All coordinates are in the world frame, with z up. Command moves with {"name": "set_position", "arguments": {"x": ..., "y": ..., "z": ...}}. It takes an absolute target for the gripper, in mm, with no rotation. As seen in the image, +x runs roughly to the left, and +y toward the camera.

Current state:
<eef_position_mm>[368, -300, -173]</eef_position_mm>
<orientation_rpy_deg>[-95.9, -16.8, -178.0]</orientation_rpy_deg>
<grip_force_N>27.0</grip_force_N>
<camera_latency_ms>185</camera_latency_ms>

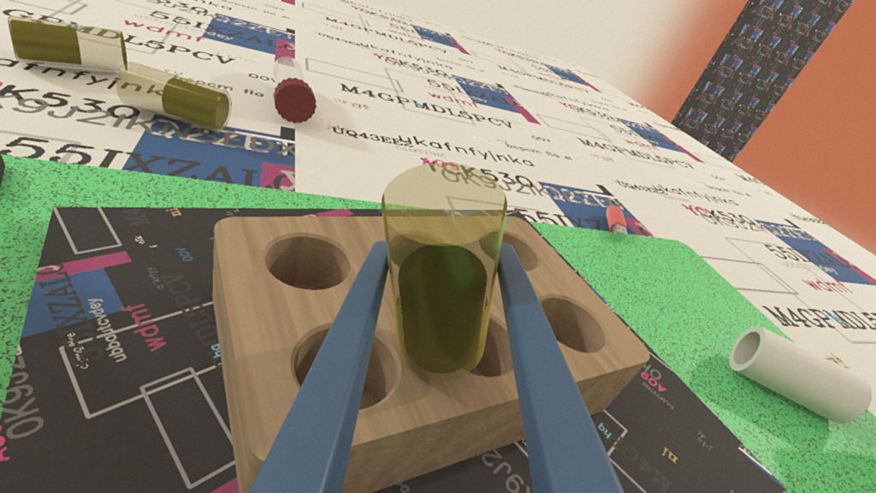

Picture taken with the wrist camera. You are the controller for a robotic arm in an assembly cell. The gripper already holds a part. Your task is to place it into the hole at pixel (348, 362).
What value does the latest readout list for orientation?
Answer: [-95.9, -16.8, -178.0]
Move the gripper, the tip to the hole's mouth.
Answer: {"name": "set_position", "arguments": {"x": 394, "y": -288, "z": -178}}
